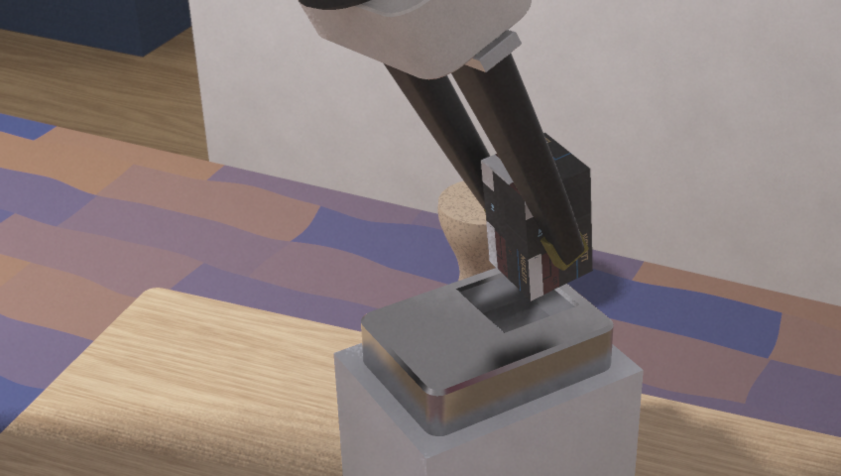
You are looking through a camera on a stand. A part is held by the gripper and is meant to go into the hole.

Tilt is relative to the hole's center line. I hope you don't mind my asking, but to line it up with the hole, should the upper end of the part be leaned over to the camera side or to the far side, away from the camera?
Far side

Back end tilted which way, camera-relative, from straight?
Toward the camera.

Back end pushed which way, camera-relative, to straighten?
Away from the camera.

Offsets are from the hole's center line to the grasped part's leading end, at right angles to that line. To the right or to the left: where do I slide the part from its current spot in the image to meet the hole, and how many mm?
To the left, 10 mm

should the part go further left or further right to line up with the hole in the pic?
further left

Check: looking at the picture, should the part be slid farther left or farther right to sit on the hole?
Farther left

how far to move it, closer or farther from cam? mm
farther, 14 mm

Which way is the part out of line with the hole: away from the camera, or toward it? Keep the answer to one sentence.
It is out of line toward the camera.

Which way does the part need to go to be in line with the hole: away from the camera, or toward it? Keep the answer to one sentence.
It needs to go away from the camera.

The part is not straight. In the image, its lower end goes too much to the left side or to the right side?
right

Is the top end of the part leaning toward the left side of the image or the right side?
Left side

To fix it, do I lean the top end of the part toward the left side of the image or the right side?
Right side
